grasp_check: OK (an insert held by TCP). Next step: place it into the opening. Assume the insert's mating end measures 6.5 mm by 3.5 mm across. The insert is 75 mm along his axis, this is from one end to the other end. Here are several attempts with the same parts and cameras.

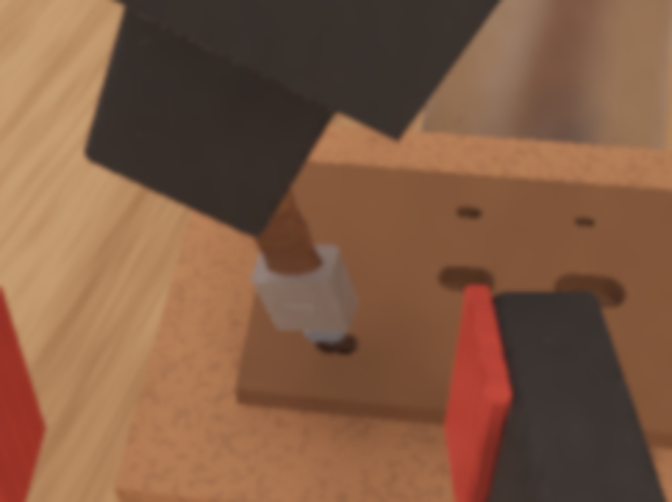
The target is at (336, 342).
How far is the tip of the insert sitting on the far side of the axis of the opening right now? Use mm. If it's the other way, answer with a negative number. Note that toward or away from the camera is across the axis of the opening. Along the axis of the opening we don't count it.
-1.5

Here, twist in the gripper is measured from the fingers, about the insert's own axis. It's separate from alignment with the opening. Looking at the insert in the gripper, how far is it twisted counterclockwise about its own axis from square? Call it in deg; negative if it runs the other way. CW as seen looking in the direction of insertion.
+0.1

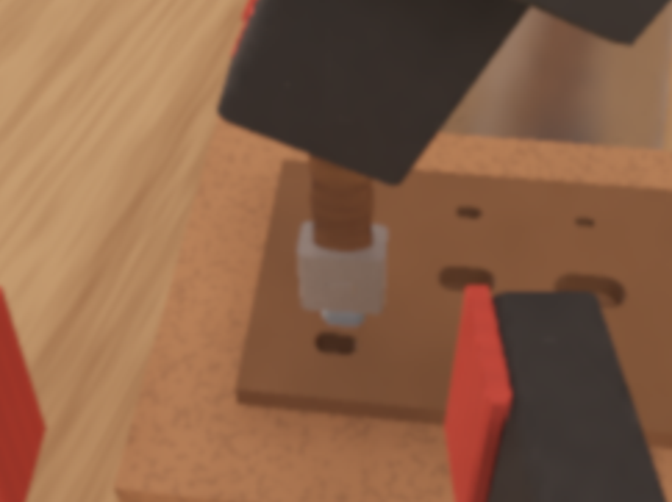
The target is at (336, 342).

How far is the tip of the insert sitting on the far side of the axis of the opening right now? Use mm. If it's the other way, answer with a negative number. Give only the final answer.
-0.8

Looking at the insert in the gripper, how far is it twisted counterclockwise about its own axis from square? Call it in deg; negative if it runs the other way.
+0.6

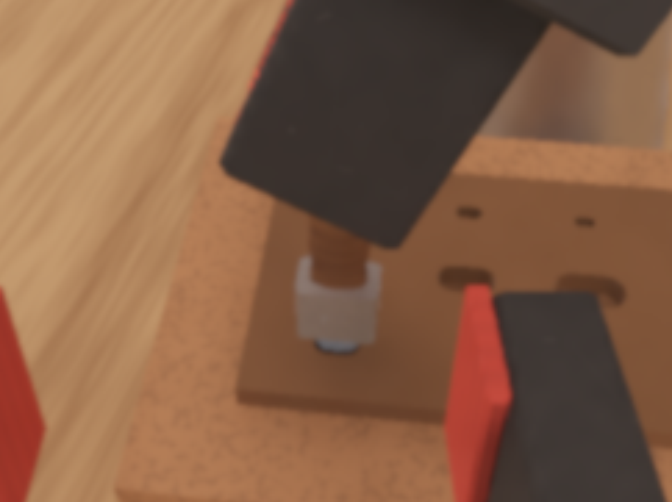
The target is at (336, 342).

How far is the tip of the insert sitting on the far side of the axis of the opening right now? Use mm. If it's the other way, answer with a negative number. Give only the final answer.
+0.1

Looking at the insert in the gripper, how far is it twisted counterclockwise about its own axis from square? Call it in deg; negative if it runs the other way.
-0.1

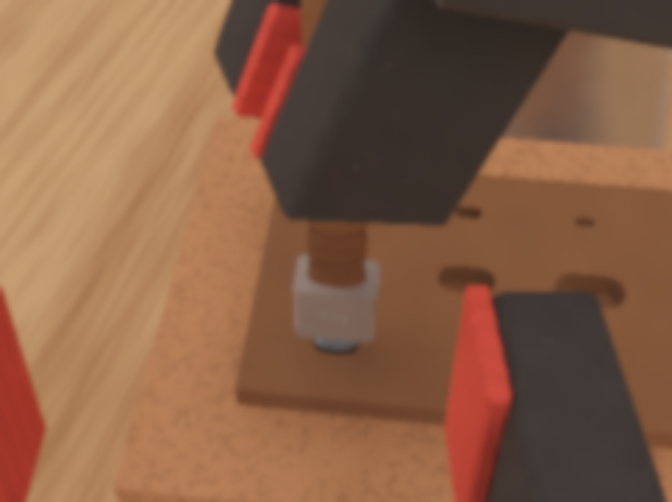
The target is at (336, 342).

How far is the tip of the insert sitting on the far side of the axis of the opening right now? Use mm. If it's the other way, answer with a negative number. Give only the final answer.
+0.1

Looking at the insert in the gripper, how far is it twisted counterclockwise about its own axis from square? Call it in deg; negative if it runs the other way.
-25.9

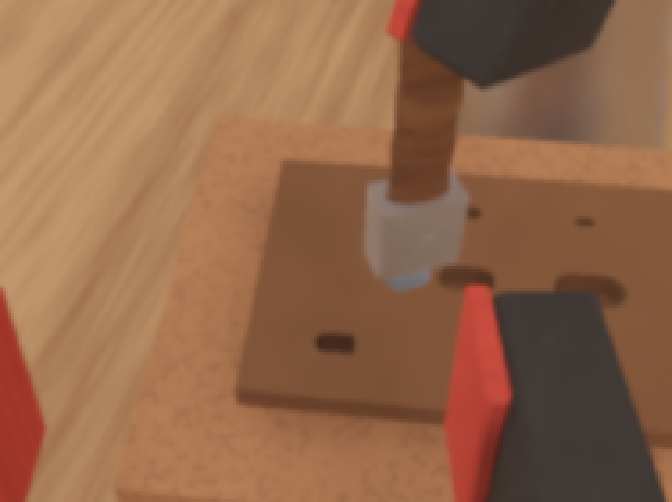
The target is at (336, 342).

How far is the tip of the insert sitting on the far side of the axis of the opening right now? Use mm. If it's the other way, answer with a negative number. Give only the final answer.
-1.1

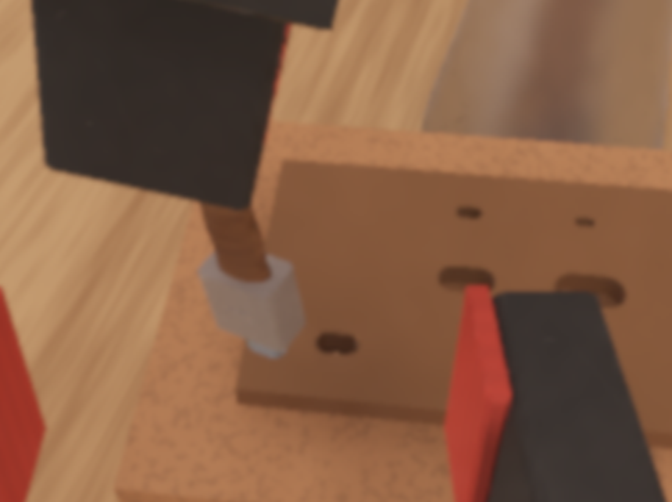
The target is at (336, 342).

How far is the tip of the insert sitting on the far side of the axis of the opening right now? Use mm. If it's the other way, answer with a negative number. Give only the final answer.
-6.3

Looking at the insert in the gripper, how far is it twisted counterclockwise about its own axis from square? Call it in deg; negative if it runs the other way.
-24.2

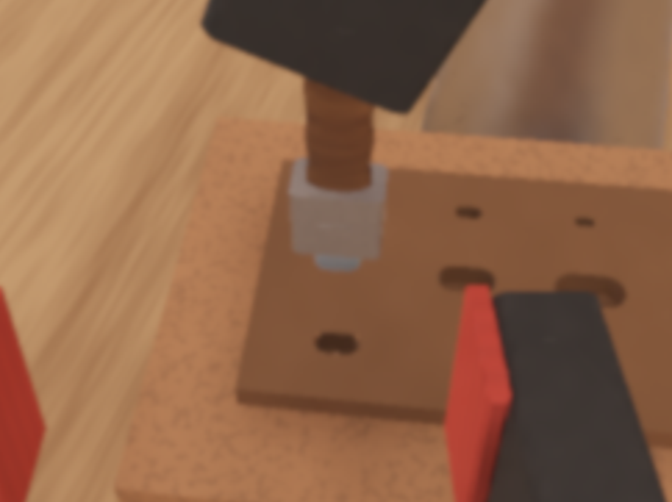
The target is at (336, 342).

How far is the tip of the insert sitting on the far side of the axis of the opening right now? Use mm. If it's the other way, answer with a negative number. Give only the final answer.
0.0

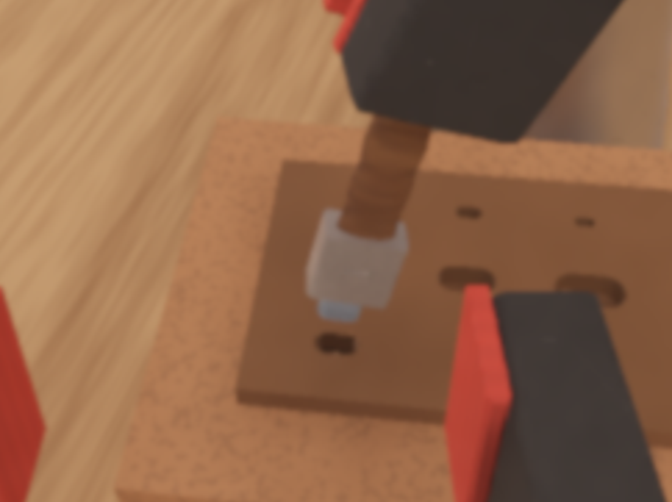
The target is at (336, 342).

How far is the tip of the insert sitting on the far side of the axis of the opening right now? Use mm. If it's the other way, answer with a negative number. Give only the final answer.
-0.1
